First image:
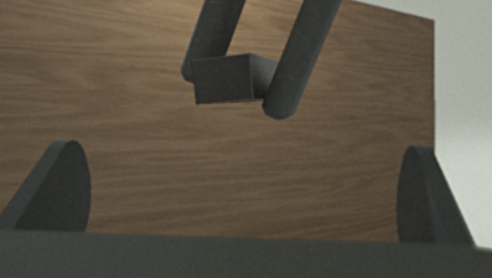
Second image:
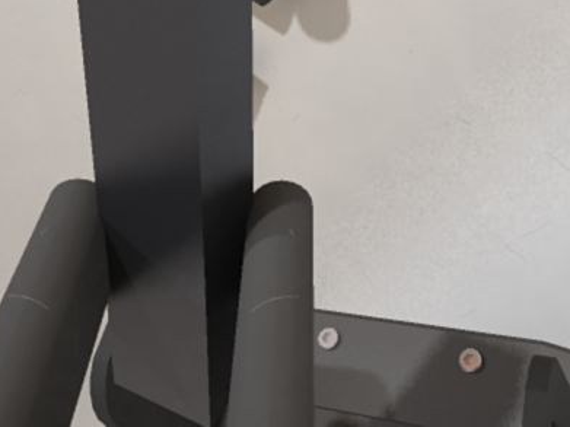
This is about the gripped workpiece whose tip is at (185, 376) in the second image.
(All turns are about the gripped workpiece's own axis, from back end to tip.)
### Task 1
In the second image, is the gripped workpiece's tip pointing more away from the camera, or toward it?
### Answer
Away

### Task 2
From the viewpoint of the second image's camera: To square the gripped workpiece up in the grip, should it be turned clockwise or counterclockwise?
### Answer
Counterclockwise
